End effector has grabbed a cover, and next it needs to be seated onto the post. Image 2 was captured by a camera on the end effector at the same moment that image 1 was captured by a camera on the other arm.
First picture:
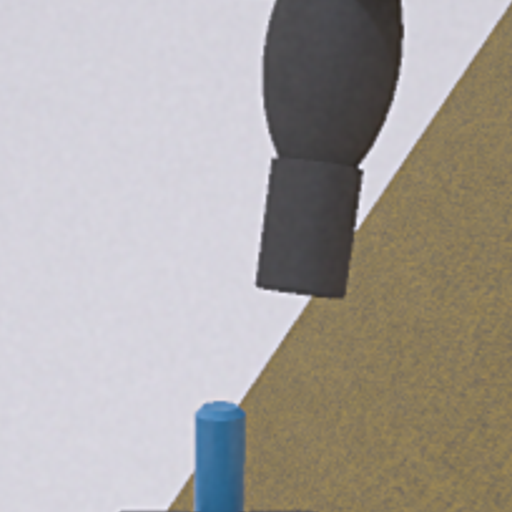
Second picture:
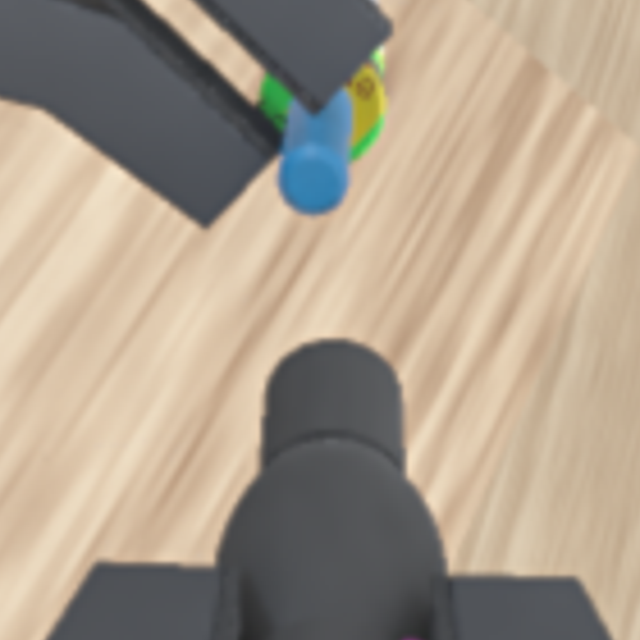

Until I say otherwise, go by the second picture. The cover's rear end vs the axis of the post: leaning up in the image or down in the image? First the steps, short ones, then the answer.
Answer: Leading end at (333, 399)
30 mm back along its center line: (330, 611)
If it were straight, that would be at (326, 540)
The difference has a component of 73.8 px down in the image
At about 14.14 px/mm, that's 73.8 / 14.14 = 5.2 mm
Its rear end leans asin(5.2 / 30) = 10° that way, so its leading end points up in the image
Final answer: Down
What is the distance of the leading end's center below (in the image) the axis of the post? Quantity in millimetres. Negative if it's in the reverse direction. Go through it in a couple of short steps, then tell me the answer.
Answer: Leading end at (333, 399), post at (312, 182)
Gap along the axis ≈ 10.8 mm
Pushed straight on, it lands at (335, 359)
Its miss has a component of 176.4 px down in the image
Scale that way ≈ 11.92 px/mm
Offset = 176.4 / 11.92 = 14.8 mm
Final answer: 14.8
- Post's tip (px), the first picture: (220, 406)
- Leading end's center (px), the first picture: (299, 293)
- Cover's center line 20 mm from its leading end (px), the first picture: (323, 120)
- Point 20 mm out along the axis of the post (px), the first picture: (220, 225)
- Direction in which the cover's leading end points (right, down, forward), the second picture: [0.01, -0.51, 0.86]
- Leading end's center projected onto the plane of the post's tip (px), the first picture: (297, 381)
